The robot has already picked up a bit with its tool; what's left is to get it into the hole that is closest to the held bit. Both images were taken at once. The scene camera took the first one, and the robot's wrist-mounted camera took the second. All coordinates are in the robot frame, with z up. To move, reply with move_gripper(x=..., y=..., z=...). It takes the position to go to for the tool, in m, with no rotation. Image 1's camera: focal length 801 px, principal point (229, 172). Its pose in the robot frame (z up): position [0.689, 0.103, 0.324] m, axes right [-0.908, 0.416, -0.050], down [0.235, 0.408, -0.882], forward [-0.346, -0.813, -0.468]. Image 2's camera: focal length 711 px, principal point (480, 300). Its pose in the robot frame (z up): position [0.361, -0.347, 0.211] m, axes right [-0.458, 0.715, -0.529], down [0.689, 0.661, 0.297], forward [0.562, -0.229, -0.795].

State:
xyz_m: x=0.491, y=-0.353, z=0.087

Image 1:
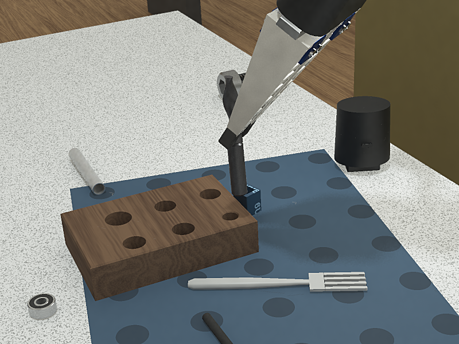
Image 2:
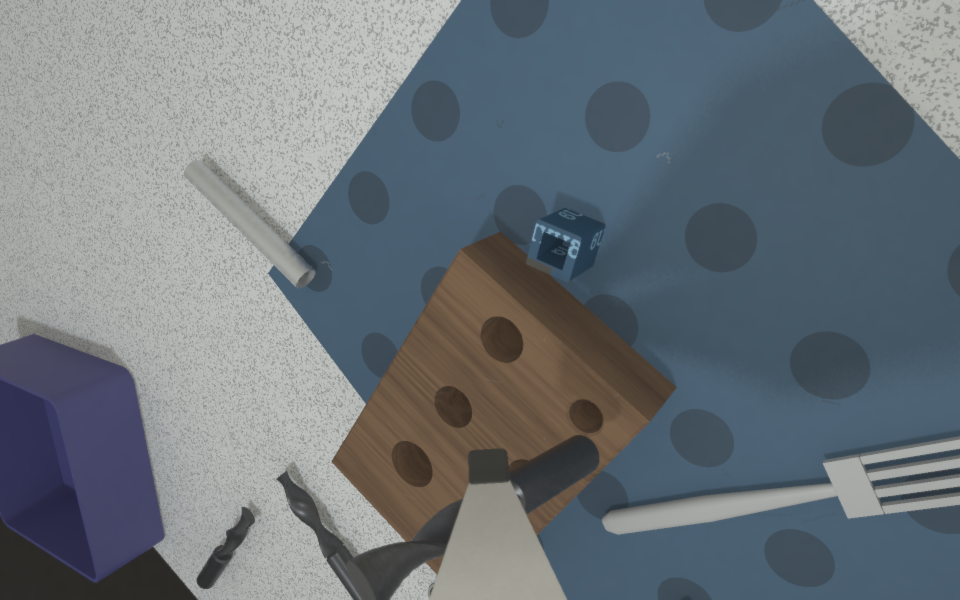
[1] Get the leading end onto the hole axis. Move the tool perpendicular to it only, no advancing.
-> move_gripper(x=0.496, y=-0.360, z=0.087)
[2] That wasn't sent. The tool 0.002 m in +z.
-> move_gripper(x=0.491, y=-0.353, z=0.089)
